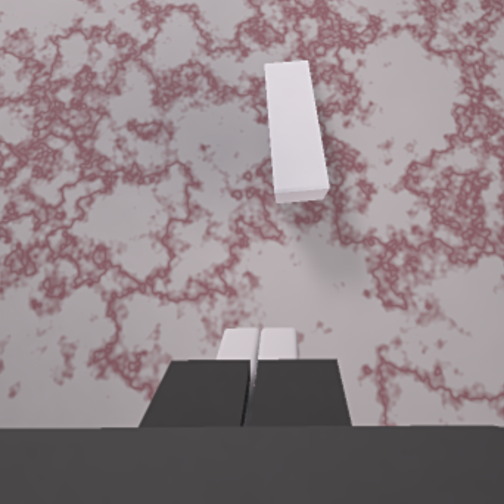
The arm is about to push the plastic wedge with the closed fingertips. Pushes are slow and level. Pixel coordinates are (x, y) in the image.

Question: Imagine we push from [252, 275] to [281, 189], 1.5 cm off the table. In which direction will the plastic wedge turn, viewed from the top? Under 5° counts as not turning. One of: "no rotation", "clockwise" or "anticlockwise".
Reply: no rotation
